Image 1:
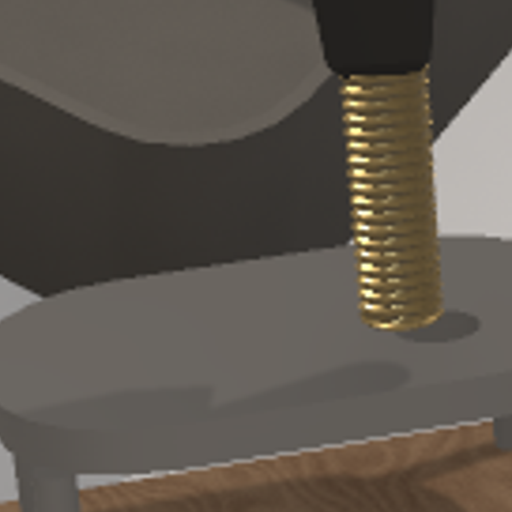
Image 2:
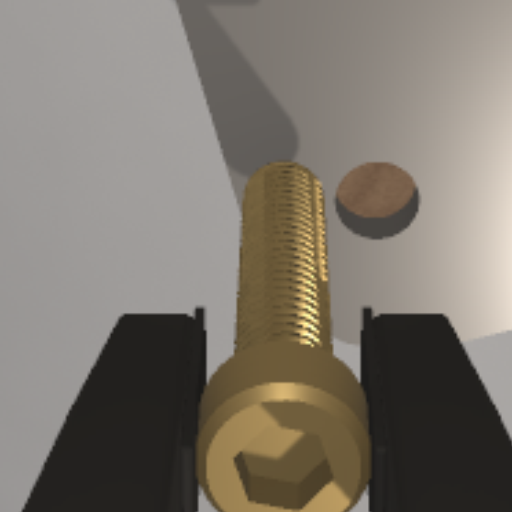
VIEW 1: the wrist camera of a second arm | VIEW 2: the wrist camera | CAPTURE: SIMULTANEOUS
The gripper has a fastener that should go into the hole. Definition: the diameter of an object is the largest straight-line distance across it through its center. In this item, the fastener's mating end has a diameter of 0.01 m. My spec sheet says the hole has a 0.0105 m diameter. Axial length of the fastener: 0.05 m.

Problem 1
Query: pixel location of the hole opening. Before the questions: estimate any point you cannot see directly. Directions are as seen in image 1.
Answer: (436, 326)
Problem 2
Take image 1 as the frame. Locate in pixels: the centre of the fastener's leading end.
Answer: (401, 316)
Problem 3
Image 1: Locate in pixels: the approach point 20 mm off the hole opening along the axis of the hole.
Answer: (426, 168)
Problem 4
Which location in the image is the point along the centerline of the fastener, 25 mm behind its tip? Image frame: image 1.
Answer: (386, 106)
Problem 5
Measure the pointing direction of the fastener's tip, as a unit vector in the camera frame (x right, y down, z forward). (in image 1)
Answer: [0.08, 0.94, 0.34]
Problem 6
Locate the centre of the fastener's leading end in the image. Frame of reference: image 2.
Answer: (283, 196)
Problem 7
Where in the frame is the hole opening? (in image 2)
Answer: (377, 200)
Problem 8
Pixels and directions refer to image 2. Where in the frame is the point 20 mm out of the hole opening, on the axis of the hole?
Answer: (388, 286)
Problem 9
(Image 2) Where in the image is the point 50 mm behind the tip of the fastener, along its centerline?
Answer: (283, 468)
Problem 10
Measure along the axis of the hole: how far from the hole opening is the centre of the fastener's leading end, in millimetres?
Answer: 6 mm
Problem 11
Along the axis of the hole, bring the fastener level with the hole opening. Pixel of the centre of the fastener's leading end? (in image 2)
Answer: (283, 173)
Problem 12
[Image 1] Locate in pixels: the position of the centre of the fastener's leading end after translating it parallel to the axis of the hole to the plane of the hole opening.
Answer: (405, 365)
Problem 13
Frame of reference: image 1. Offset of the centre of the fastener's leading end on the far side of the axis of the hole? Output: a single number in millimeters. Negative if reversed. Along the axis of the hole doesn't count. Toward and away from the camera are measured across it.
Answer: -12
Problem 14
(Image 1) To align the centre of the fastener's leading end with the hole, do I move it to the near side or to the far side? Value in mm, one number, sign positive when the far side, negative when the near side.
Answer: 12
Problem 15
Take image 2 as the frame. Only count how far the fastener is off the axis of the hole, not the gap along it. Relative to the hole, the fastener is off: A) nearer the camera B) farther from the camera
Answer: A
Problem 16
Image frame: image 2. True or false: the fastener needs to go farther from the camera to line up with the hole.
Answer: True
